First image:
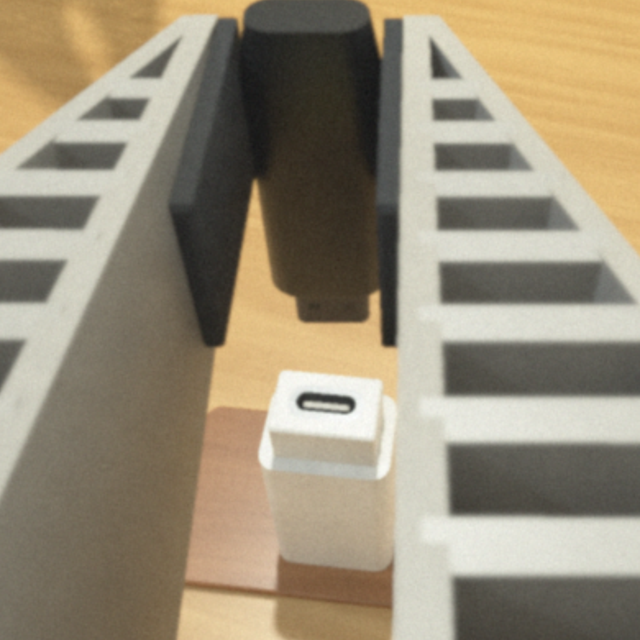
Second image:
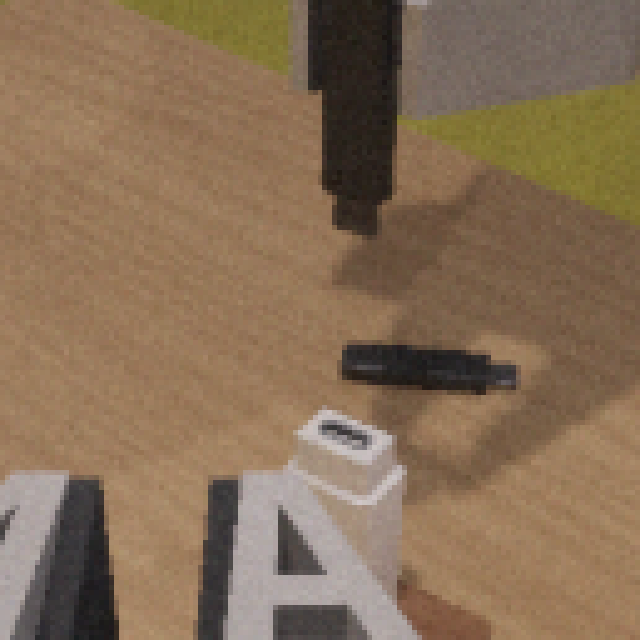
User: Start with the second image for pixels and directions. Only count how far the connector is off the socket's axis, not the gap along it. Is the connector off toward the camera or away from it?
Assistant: away
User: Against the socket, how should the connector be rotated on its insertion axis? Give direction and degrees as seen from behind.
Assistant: Clockwise 6°
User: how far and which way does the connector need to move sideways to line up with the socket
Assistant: 0.9 mm left
